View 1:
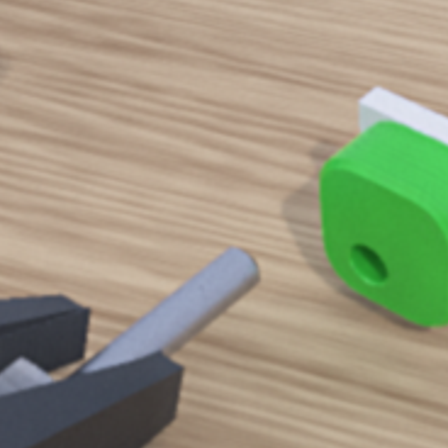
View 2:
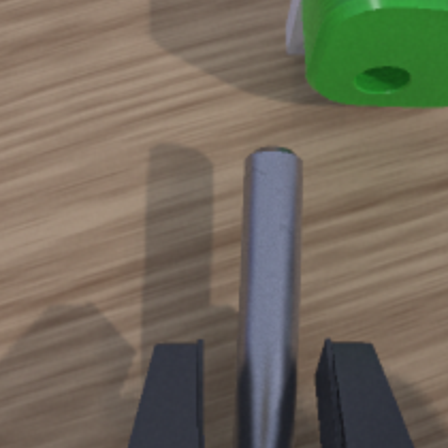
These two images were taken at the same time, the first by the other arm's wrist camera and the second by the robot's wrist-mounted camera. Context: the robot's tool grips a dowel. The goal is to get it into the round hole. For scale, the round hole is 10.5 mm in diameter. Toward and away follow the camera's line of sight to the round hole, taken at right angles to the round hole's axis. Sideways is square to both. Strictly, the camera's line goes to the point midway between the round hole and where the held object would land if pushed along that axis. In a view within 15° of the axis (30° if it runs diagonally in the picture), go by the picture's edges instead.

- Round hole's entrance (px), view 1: [367, 264]
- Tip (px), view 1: [247, 262]
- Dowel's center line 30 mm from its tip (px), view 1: [148, 343]
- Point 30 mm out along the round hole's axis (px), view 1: [281, 345]
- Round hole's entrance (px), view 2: [382, 80]
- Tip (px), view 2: [273, 153]
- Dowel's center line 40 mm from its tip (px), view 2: [266, 383]
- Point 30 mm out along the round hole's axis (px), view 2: [397, 233]
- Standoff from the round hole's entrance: 16 mm
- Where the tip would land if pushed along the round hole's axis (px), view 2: [270, 75]
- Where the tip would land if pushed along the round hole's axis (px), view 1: [293, 224]

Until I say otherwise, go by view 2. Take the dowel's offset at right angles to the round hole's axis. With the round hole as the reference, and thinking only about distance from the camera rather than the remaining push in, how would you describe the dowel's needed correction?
Further from the camera

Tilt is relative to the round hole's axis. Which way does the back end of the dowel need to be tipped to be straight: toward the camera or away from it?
The back end needs to be tipped toward the camera.
